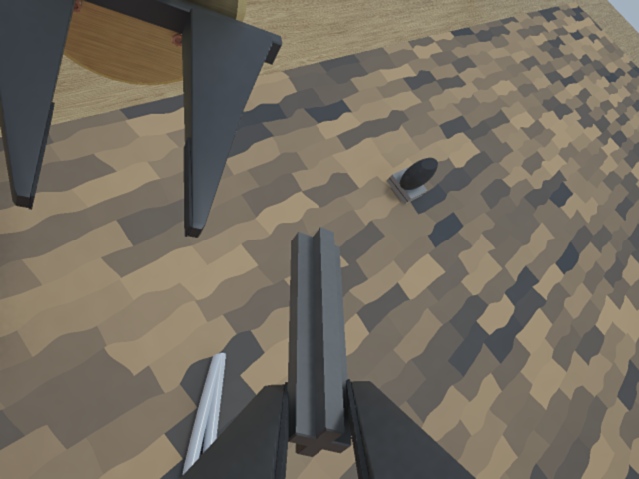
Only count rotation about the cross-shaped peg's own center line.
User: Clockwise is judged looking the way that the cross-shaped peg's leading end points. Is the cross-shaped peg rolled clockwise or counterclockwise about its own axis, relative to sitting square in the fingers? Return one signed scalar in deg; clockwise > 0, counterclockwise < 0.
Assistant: 30
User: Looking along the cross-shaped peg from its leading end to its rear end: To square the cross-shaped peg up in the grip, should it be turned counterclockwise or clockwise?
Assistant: Clockwise
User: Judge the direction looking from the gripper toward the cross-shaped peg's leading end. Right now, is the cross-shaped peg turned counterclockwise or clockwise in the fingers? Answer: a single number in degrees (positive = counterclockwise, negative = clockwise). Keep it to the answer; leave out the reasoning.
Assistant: -30
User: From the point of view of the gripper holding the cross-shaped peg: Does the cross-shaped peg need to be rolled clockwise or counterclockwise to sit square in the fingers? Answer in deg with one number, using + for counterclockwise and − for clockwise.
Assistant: 30
